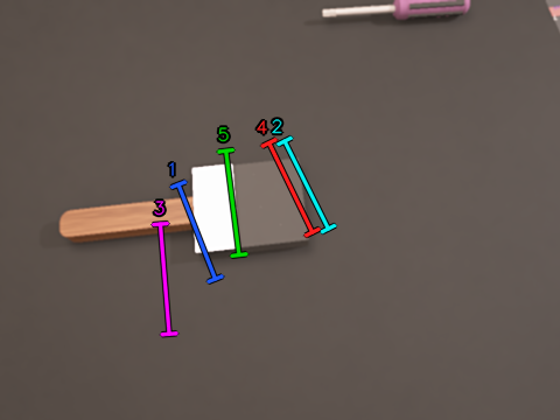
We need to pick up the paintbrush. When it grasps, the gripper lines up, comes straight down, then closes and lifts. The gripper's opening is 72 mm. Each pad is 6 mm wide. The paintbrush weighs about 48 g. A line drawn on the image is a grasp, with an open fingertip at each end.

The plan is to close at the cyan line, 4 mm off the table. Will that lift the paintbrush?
No
